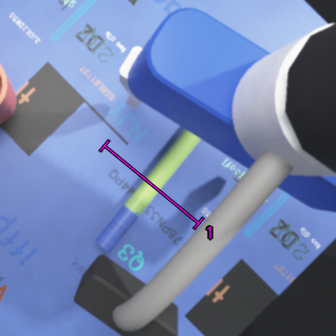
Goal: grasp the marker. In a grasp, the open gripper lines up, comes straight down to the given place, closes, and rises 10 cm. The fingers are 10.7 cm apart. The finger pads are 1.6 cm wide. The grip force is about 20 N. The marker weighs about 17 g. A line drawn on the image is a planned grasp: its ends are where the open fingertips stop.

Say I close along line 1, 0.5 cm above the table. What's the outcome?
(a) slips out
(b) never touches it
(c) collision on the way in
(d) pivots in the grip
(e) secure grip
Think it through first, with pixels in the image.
Open fingertips: (104, 145) and (198, 223)
Way in: clear.
The fingers overlap it by 1.1 cm from their tips.
Width at the pads: 1.5 cm
Once gripped, the pads press on it head-on.
Weight: about 17 g
Center of mass: (152, 184), 0.0 cm horizontally from the middle of where it's gripped
The pads can hold that.
Answer: e
